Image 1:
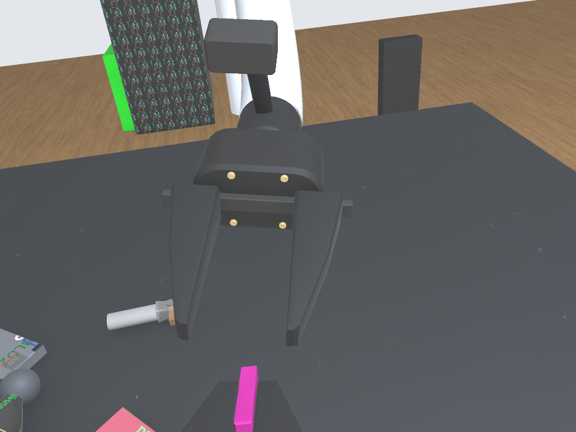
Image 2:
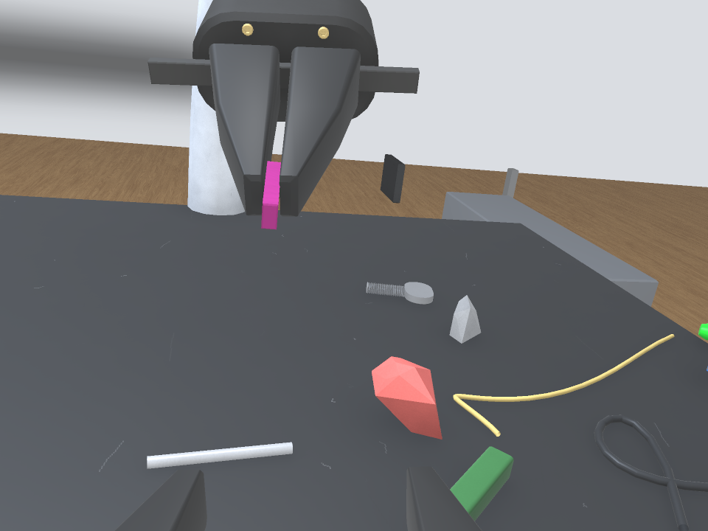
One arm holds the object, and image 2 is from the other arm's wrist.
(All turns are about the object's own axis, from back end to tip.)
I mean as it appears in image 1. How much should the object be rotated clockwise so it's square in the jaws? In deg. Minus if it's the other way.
5
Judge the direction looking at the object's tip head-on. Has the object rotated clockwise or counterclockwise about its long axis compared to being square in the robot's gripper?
clockwise
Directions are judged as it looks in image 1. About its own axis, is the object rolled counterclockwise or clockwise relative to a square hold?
counterclockwise
